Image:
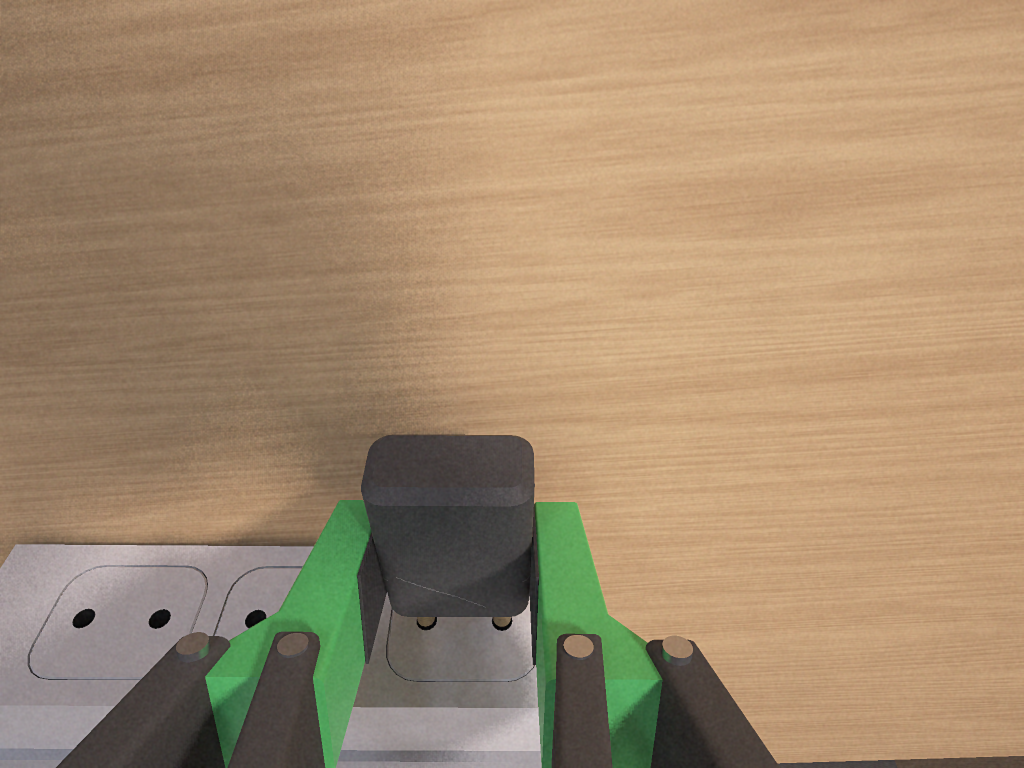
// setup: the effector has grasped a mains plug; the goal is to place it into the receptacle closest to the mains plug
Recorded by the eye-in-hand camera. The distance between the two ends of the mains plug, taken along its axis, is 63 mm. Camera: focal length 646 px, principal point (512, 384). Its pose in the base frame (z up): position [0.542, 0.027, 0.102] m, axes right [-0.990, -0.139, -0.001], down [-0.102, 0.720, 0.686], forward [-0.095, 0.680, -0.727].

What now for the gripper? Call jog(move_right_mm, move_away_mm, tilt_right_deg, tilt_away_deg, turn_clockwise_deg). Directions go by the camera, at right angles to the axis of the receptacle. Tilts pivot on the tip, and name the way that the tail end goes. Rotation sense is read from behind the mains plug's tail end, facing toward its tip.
jog(0.0, 0.1, 0, 1, 0)

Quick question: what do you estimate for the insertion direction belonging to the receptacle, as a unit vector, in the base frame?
[-0.13, 0.99, 0.00]

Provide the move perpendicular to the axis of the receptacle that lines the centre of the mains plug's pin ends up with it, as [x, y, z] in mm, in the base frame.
[0.0, 0.0, -0.1]
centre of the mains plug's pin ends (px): (464, 619)
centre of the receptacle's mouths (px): (464, 620)
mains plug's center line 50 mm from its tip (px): (452, 501)
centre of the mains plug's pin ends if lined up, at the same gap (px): (464, 618)
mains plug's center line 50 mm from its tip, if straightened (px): (454, 498)
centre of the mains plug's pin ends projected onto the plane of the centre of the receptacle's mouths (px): (464, 621)
